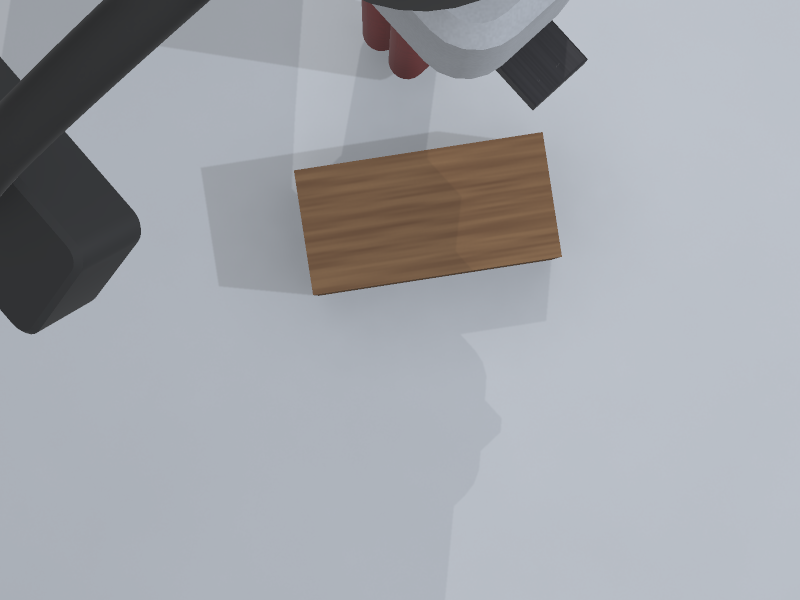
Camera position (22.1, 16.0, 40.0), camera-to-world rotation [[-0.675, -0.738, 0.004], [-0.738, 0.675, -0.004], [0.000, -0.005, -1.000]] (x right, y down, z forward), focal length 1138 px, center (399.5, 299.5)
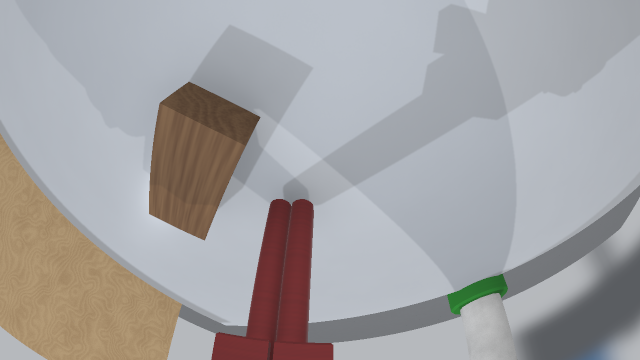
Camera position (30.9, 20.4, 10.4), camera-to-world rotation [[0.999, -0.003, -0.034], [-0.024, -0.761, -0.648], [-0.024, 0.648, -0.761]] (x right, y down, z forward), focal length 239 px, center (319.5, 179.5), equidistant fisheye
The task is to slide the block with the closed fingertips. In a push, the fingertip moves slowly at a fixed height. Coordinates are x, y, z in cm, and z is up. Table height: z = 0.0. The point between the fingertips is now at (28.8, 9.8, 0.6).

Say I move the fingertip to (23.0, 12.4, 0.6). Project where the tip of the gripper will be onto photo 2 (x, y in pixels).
(193, 175)

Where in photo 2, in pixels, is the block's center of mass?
(193, 171)

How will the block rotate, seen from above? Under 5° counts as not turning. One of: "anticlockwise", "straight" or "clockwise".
clockwise

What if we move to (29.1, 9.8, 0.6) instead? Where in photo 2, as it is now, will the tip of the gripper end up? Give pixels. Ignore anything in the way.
(297, 208)

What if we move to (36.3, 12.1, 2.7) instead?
(434, 205)
